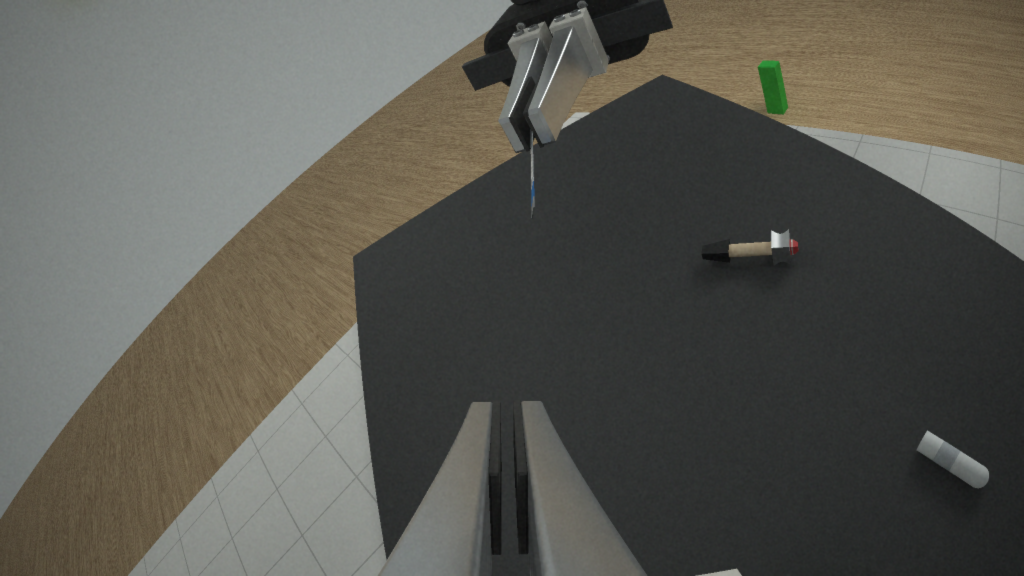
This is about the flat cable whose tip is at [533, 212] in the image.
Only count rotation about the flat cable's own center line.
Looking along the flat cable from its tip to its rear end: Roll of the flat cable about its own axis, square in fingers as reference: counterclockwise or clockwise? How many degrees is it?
30.5° clockwise
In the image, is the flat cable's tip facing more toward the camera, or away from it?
toward
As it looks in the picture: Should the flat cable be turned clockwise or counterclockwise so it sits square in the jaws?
counterclockwise
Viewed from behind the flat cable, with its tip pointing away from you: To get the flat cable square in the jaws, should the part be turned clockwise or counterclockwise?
clockwise
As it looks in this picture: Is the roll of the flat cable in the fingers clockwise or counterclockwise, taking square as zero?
clockwise
